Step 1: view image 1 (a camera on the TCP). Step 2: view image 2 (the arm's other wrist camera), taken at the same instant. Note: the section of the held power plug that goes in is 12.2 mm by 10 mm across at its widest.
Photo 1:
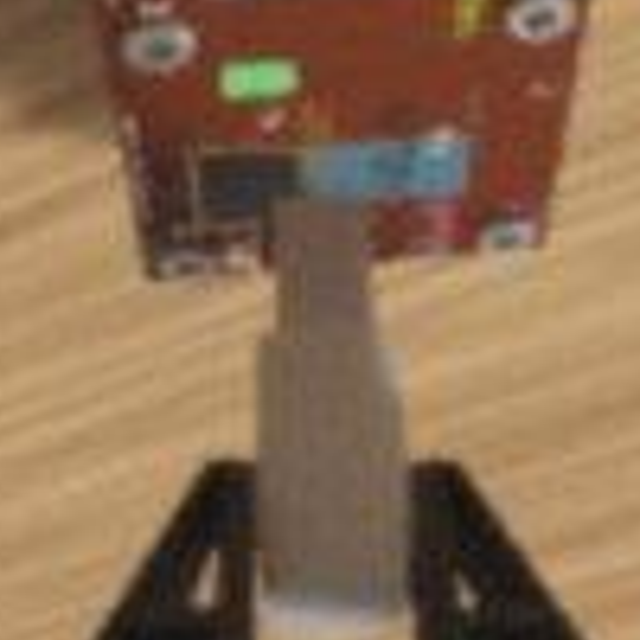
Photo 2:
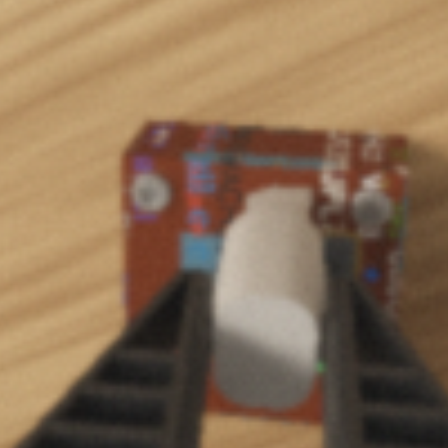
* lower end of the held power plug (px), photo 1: [320, 228]
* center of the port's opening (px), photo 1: [249, 185]
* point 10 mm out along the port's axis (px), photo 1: [255, 266]
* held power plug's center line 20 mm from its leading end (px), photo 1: [327, 397]
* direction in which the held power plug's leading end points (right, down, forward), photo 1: [-0.02, -0.72, 0.69]
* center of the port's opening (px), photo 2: [321, 269]
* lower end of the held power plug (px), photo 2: [277, 221]
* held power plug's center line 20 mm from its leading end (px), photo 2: [271, 277]
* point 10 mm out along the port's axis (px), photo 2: [317, 299]
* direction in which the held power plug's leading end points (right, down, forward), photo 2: [0.11, -0.30, 0.95]
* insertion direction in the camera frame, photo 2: [0.18, -0.30, 0.94]
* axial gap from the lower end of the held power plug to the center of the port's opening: 1 mm
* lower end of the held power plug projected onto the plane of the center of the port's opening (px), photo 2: [278, 220]
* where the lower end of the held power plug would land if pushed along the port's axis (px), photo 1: [319, 224]
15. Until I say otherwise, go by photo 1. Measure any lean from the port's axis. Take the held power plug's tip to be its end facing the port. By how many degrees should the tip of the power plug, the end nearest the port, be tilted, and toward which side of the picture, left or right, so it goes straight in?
3.7° to the left
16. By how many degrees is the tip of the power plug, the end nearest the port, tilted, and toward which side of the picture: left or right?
3.7° to the right
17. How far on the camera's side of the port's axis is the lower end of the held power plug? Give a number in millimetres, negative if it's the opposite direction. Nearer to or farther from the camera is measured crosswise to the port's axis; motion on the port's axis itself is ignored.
-9
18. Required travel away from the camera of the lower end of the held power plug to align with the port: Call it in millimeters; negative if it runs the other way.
-9
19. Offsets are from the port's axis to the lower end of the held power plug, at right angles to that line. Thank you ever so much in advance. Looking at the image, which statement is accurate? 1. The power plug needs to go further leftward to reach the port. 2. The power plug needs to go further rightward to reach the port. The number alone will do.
1
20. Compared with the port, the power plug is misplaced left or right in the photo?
Right
